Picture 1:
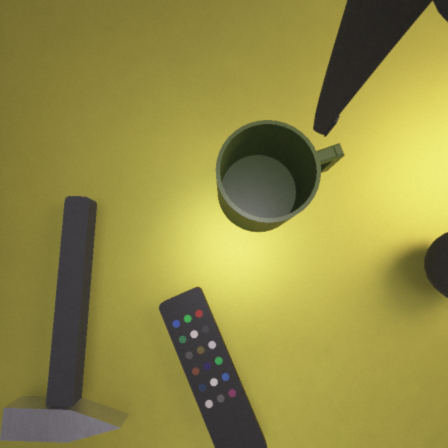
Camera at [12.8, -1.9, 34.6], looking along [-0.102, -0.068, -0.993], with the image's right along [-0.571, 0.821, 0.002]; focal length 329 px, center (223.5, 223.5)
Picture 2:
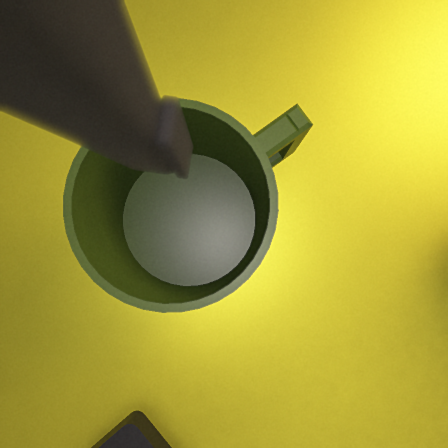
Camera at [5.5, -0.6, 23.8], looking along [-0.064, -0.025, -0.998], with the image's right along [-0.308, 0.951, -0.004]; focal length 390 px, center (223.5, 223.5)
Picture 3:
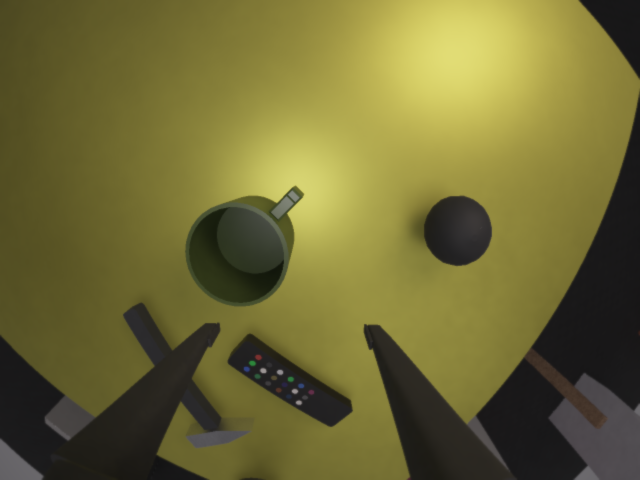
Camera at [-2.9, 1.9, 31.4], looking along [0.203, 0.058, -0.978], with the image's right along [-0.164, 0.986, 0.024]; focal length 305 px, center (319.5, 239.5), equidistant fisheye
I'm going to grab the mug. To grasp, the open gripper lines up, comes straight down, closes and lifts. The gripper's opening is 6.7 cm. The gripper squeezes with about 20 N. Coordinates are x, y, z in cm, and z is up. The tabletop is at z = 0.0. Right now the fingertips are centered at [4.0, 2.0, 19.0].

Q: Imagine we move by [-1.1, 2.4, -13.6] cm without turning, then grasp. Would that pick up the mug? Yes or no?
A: No

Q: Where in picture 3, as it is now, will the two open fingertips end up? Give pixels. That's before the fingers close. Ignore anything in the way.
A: [292, 245] and [368, 245]

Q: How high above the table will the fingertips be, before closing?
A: 5.3 cm

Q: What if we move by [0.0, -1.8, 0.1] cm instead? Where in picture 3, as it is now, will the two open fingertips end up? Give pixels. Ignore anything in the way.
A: [184, 320] and [325, 324]

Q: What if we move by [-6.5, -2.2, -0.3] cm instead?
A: [187, 180] and [341, 176]

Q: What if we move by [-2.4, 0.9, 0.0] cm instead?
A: [241, 284] and [393, 283]

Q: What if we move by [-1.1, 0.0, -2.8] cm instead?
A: [235, 284] and [359, 285]

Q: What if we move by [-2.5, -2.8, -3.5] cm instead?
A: [193, 247] and [312, 248]

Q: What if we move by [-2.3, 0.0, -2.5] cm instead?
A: [235, 265] and [365, 265]

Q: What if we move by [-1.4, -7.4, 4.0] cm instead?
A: [41, 298] and [168, 314]

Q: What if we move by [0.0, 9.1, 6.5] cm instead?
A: [455, 450] and [589, 405]
